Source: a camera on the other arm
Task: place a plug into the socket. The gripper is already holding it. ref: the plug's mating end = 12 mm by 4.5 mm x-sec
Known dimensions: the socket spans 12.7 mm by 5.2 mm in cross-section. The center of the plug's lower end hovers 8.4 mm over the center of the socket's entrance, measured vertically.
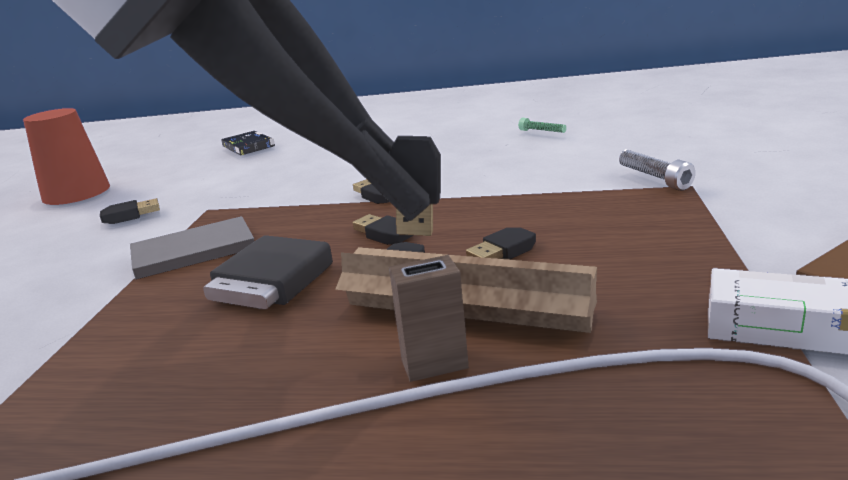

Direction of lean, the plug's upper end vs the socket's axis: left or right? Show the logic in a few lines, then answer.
Leading end at [414, 232]
30 mm back along its center line: [413, 147]
If it were straight, that would be at [404, 148]
The difference has a component of 8.7 px right
At about 3.11 px/mm, that's 8.7 / 3.11 = 2.8 mm
Its upper end leans asin(2.8 / 30) = 5° that way, so its leading end points left
Answer: Right
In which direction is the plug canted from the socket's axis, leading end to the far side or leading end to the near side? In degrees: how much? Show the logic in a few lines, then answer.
Leading end at [414, 232]
30 mm back along its center line: [413, 147]
If it were straight, that would be at [404, 148]
The difference has a component of 0.4 px to the near side
At about 0.91 px/mm, that's 0.4 / 0.91 = 0.4 mm
Its upper end leans asin(0.4 / 30) = 1° that way, so its leading end points to the far side
Answer: Far side, 1°
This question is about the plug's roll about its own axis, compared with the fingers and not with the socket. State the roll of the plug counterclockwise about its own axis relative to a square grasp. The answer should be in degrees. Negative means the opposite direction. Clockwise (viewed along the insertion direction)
-10
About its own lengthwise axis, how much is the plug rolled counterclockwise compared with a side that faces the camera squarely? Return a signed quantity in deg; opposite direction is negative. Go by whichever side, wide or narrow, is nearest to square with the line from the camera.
-10
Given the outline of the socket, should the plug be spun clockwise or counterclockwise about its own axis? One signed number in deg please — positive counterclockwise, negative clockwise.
22
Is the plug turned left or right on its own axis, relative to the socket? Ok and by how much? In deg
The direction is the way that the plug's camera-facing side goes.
Left, 22°
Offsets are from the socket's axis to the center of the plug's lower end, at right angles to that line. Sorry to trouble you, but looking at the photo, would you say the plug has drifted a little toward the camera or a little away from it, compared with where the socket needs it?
away
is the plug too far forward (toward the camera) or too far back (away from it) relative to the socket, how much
too far back, 11.0 mm
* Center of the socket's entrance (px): [423, 268]
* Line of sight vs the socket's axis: 63°
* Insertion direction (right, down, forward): [0.10, 0.90, 0.42]
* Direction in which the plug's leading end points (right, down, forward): [0.01, 0.90, 0.43]
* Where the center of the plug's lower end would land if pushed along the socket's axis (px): [417, 254]
